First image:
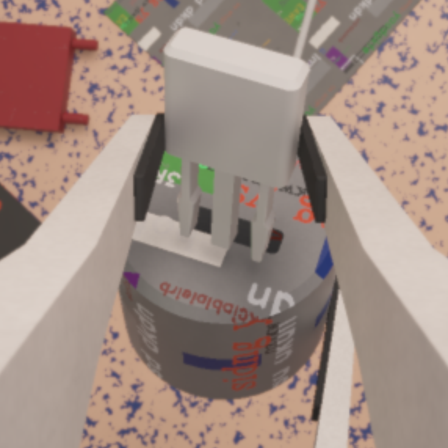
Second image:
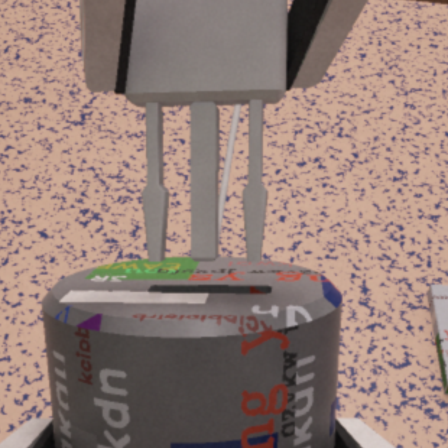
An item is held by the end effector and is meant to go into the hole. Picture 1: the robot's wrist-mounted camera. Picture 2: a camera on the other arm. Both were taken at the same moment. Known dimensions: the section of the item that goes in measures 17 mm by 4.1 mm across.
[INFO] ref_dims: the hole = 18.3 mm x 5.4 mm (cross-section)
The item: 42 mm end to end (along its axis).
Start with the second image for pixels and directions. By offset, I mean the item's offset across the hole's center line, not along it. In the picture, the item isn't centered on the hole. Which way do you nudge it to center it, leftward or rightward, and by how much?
Rightward, 1 mm
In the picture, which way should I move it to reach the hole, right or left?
right
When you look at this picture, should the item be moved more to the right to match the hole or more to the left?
right
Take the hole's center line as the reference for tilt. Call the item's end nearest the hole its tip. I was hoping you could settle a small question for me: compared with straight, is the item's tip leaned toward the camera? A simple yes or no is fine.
Yes
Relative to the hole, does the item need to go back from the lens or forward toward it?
Back from the lens, 6 mm.
